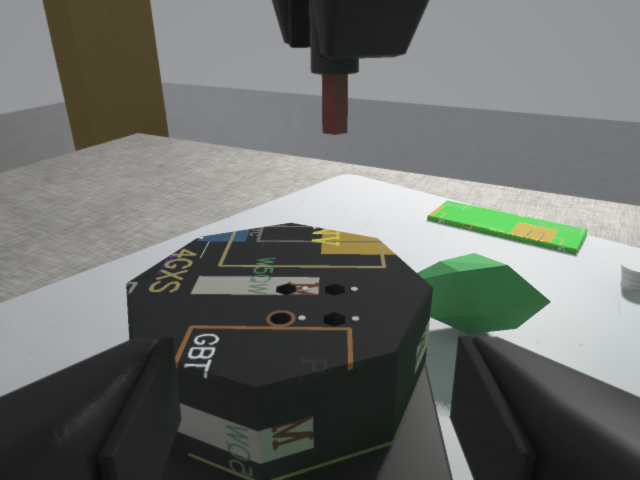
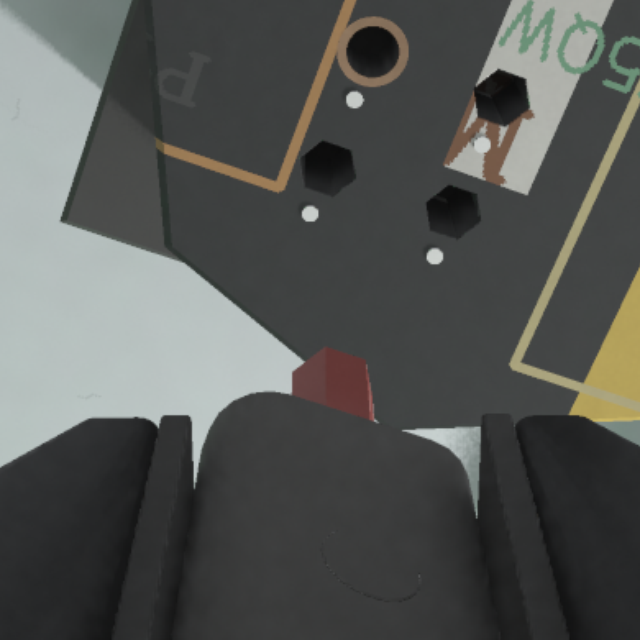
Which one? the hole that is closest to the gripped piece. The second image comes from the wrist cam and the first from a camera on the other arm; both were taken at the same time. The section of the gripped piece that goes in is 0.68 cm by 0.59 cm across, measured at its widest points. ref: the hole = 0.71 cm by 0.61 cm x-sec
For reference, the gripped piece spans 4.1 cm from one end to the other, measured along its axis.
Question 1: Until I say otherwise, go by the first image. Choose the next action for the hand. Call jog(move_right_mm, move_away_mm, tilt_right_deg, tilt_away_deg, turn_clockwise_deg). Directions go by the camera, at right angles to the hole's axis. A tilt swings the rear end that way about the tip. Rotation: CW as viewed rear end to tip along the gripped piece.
jog(0.0, 0.0, 0, 0, 0)
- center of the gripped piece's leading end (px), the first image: (335,131)
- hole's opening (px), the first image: (334,319)
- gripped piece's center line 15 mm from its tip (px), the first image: (335,65)
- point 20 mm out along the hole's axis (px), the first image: (334,256)
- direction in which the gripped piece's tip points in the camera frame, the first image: [0.01, 0.90, 0.43]
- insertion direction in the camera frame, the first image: [0.01, 0.90, 0.43]
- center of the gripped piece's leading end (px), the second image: (332,382)
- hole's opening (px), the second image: (327,168)
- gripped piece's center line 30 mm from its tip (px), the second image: (338,625)
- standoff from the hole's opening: 53 mm
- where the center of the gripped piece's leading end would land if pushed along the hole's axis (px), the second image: (327,168)
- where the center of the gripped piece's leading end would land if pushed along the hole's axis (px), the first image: (334,319)
